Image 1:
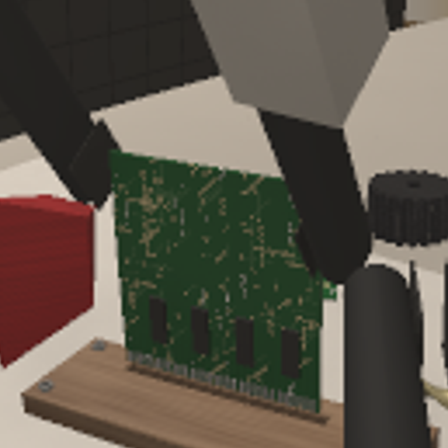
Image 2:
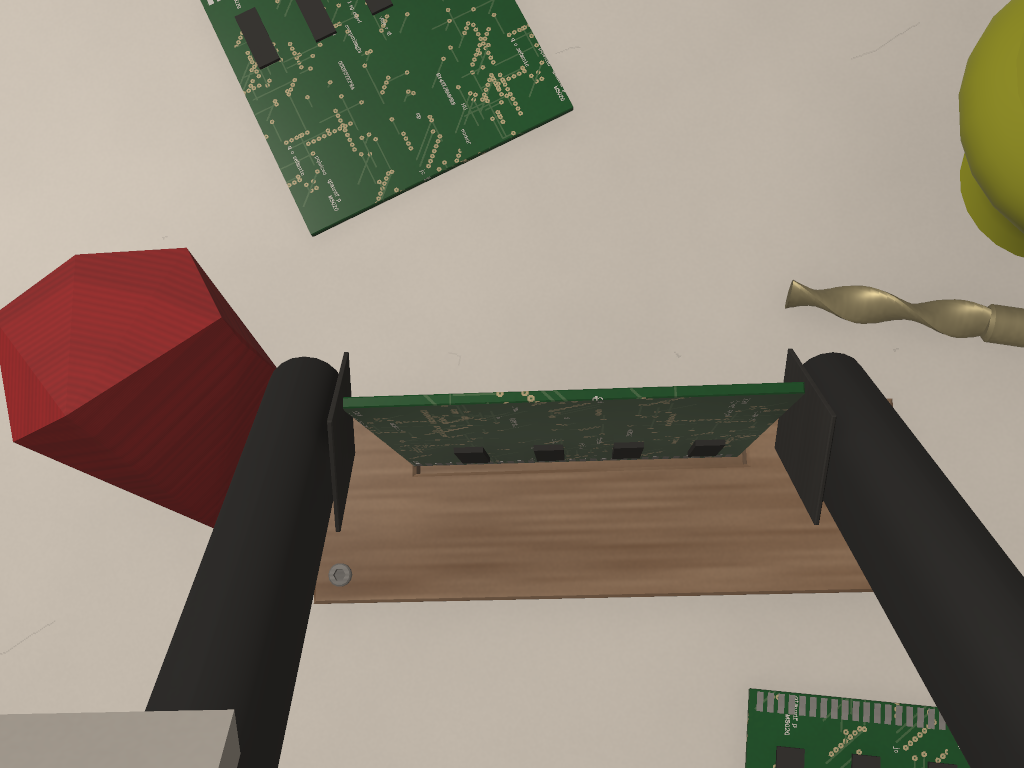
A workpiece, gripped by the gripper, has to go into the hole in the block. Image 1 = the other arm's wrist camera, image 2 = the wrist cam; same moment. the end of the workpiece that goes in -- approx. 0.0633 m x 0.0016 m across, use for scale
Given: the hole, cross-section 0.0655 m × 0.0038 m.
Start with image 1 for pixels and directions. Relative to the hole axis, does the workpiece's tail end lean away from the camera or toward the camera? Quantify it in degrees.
0°
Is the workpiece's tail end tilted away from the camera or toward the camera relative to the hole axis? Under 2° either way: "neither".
neither
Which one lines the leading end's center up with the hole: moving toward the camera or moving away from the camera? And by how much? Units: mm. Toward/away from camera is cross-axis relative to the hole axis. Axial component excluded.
0.6 mm toward
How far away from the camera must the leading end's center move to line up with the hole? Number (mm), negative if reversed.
-0.6
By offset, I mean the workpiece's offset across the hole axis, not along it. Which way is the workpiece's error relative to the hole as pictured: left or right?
Left
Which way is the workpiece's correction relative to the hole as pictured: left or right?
Right
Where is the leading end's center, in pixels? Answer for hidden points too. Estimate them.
x=219, y=385
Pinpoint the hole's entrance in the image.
x=222, y=392
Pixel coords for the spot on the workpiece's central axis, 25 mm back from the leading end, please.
x=215, y=307
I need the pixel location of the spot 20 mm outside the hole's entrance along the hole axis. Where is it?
x=219, y=330
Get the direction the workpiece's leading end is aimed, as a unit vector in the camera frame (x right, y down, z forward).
[-0.04, 0.90, 0.44]
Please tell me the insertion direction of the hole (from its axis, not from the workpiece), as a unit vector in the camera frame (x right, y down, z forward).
[-0.04, 0.90, 0.44]
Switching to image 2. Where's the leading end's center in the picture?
x=574, y=457
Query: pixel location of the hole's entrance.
x=579, y=459
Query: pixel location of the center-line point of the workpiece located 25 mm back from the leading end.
x=573, y=438
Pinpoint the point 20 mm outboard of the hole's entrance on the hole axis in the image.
x=579, y=444
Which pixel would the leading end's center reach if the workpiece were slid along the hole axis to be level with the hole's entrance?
x=574, y=459
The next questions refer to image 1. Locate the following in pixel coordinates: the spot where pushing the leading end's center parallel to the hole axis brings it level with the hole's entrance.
x=219, y=391
